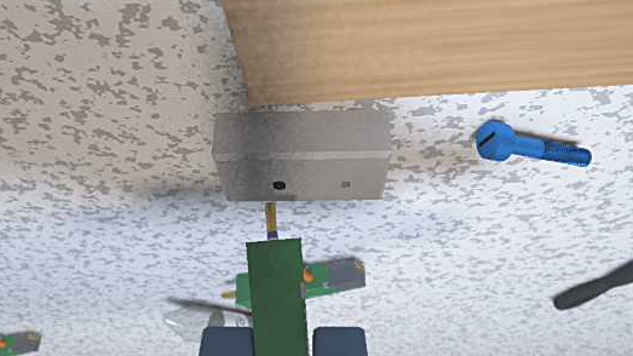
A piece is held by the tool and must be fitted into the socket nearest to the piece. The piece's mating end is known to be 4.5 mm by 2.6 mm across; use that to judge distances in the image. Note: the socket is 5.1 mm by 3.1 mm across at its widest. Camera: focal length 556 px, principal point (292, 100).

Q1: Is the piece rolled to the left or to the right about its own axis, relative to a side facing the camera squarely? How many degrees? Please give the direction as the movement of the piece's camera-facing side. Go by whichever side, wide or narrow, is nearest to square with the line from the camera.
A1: Unclear from this view: probably between 25 deg left and 5 deg right. I'd look again from closer, or from another side.

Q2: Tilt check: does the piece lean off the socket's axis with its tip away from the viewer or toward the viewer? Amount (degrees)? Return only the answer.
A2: 1 deg away

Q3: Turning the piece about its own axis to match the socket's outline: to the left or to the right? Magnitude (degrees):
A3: Can't tell exactly from this view: somewhere between 27 deg left and 3 deg right. A closer look or another angle would help.

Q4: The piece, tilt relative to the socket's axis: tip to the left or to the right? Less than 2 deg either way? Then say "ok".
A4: left

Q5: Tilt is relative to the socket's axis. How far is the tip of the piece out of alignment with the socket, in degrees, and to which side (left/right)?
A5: 6 degrees, left
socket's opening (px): (279, 185)
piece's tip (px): (270, 205)
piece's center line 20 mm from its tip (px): (276, 288)
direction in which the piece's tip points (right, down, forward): [-0.10, -0.82, 0.57]
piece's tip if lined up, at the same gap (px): (279, 206)
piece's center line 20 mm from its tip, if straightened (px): (268, 289)
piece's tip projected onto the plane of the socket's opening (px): (270, 185)
